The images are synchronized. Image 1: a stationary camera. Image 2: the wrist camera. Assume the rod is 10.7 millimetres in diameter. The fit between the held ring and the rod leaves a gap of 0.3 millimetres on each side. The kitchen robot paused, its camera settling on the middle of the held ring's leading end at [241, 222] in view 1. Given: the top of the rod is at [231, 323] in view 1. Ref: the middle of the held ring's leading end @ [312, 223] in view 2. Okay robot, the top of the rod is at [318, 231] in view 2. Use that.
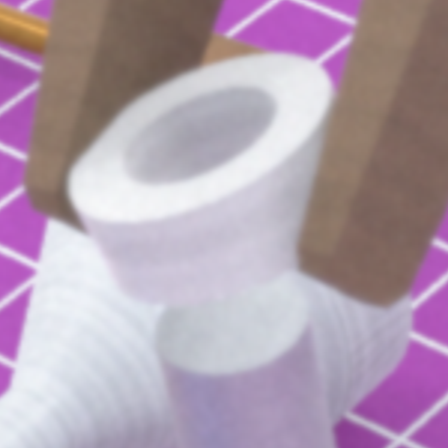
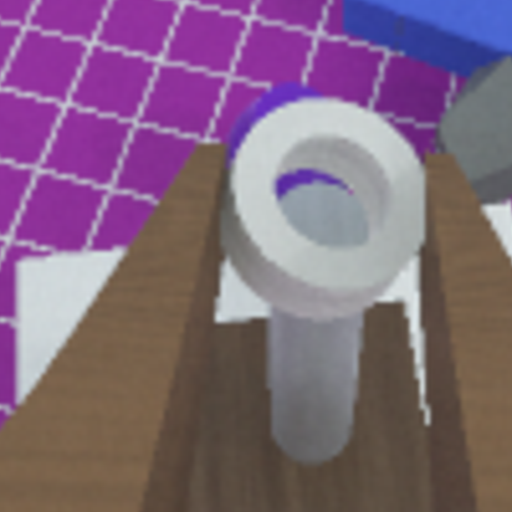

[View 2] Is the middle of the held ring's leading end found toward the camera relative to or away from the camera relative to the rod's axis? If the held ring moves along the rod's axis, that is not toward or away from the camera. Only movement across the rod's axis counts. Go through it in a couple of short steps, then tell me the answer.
View 2: bottom at [312, 223], rod at [318, 231]
View 1: bottom at [241, 222], rod at [231, 323]
Let g be the gap along the axis, d the offset away from view 2's camera, and s the offset to the right in view 2
s ≈ -0.7 mm
In view 2 it looks 0.7 mm out along the axis: 0.41 g + 0.91 d = 0.7
In view 1 it looks 6.6 mm out along the axis: 0.78 g - 0.49 d + 0.38 s = 6.6
Solving: g = 7.2 mm, d = -2.5 mm
Final answer: Toward
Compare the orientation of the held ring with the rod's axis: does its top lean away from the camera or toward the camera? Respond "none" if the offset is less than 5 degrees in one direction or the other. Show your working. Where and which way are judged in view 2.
Bottom at [312, 223]
10 mm back along its center line: [341, 178]
If it were straight, that would be at [313, 176]
The difference has a component of 1.2 px away from the camera
At about 10.09 px/mm, that's 1.2 / 10.09 = 0.1 mm
Its top leans asin(0.1 / 10) = 1° that way, so its bottom points toward the camera
Final answer: none
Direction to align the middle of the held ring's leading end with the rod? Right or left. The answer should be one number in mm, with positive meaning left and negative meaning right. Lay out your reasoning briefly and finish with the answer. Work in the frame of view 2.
Bottom at [312, 223], rod at [318, 231]
Gap along the axis ≈ 7.2 mm
Pushed straight on, it lands at [311, 254]
Its miss has a component of 6.6 px left
Scale that way ≈ 9.96 px/mm
Offset = 6.6 / 9.96 = 0.7 mm
Final answer: -0.7
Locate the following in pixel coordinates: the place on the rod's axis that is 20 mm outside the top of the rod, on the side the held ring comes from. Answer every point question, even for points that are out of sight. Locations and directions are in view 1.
[183, 92]
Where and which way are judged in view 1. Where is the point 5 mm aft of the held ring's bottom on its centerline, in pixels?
[213, 163]
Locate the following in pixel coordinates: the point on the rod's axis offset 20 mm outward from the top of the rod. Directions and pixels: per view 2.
[322, 137]
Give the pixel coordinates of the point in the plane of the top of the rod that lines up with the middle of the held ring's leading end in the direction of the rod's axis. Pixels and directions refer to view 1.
[257, 302]
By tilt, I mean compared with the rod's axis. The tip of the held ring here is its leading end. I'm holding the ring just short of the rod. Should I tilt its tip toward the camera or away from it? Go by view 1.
Away from the camera.
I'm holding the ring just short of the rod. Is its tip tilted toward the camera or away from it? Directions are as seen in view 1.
Toward the camera.
